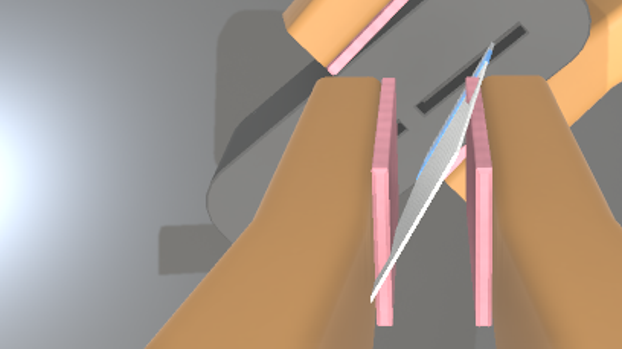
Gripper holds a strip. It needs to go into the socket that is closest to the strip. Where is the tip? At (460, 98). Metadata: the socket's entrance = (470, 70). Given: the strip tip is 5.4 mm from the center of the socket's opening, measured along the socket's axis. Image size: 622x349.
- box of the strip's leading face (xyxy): [428, 43, 493, 151]
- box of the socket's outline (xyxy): [416, 24, 526, 115]
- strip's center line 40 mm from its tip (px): (410, 231)
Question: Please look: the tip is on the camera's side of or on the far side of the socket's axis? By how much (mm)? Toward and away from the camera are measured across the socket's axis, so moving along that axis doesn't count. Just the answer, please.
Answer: far side, 1.4 mm
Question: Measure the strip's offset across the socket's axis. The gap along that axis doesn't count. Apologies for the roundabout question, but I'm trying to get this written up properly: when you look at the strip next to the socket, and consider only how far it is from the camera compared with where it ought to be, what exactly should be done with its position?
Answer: Move it closer to the camera
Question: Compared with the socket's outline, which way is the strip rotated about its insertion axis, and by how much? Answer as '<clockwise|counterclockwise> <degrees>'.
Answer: counterclockwise 20
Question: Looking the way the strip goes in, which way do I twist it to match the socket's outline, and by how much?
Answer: Clockwise, 20°
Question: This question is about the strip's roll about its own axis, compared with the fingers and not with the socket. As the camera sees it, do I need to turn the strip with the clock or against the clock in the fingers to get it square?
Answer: against
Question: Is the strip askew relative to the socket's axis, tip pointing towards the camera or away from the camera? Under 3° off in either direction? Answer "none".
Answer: away
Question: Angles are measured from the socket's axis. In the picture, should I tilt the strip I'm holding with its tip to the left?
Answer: Yes
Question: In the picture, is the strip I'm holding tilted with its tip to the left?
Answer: No
